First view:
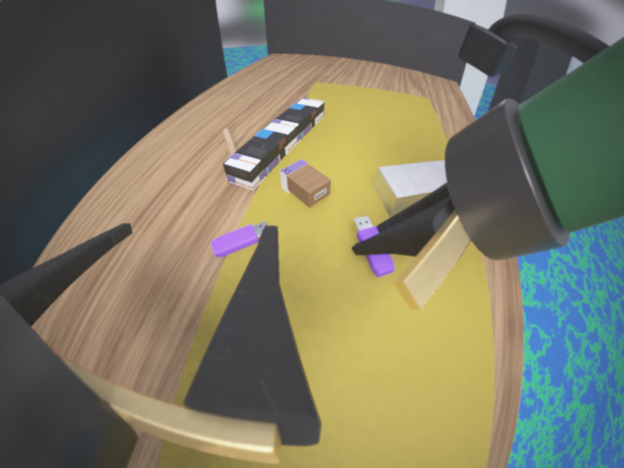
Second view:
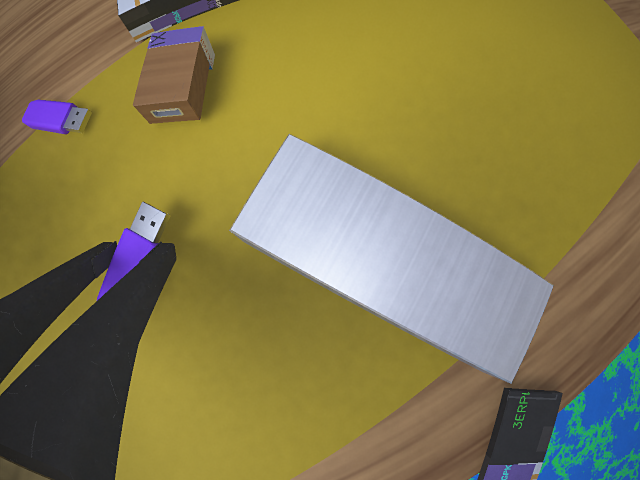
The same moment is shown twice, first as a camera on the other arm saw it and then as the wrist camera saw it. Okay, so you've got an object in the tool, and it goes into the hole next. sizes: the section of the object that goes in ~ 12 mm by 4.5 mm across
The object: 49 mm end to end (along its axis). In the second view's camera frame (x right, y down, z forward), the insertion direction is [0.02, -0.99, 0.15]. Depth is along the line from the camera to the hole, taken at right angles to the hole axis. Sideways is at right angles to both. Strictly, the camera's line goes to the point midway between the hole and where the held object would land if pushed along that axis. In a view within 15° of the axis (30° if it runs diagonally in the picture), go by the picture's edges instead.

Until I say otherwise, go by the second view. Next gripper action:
Tilt the object's back end 20° right and 16° toward the camera, pivoting on its leading end. Move the object 1.6 mm left and 3.6 mm away from the camera. Then slide it straight in.
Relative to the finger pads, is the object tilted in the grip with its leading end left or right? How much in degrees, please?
Right, 25°
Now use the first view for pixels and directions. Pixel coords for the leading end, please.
(360, 218)
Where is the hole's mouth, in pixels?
(320, 193)
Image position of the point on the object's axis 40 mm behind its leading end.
(381, 263)
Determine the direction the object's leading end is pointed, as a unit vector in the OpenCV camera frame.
[-0.29, -0.80, 0.53]
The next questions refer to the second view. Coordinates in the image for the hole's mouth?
(166, 112)
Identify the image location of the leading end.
(156, 208)
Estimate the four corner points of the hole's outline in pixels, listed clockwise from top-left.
(152, 111), (178, 109), (181, 114), (156, 116)
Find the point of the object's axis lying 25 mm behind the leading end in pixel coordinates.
(130, 267)
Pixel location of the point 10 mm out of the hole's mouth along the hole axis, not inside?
(163, 133)
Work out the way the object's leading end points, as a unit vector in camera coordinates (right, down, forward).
[0.43, -0.90, 0.05]
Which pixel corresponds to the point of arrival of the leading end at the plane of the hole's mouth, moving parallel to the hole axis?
(171, 109)
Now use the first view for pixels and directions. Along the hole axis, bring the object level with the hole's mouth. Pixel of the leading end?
(323, 190)
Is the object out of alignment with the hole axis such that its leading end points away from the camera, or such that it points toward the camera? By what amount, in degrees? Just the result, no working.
Away, 11°
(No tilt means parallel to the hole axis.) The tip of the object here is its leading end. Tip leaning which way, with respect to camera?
Away from the camera.
